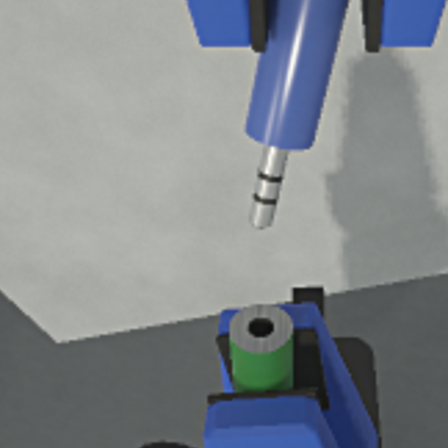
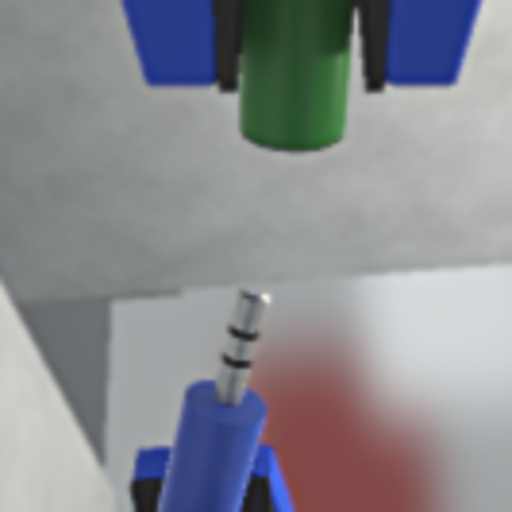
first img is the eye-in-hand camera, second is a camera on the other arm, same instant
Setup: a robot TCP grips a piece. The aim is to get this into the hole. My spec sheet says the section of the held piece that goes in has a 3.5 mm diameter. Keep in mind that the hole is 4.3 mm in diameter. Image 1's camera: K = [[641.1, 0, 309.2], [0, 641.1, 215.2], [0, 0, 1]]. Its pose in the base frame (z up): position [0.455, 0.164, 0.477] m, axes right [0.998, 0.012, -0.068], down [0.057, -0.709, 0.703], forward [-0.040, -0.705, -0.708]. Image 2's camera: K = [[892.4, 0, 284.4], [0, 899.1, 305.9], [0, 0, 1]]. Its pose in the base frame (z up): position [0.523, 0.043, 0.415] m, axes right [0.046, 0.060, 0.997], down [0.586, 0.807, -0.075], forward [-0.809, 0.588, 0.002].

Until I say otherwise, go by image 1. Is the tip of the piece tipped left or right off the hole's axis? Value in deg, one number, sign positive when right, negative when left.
-13
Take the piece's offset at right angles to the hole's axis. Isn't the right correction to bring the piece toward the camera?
Yes
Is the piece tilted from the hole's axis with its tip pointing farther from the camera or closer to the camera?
closer
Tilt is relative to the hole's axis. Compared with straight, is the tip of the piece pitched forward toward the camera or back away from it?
The tip is pitched forward toward the camera.
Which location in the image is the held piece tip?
[259, 224]
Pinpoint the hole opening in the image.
[260, 327]
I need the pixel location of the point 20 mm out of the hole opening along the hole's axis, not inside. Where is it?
[256, 232]
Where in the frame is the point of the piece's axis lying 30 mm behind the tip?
[305, 16]
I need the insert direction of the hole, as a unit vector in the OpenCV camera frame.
[-0.02, 0.77, 0.63]
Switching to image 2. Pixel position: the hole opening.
[292, 128]
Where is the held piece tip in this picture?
[254, 290]
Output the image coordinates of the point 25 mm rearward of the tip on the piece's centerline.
[205, 480]
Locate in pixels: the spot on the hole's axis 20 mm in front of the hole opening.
[284, 300]
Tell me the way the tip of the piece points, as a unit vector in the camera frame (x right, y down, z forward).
[0.24, -0.89, -0.39]
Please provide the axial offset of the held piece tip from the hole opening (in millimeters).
19 mm
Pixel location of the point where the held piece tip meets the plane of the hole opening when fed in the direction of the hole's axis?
[257, 127]
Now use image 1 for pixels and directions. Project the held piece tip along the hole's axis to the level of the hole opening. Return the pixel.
[263, 312]
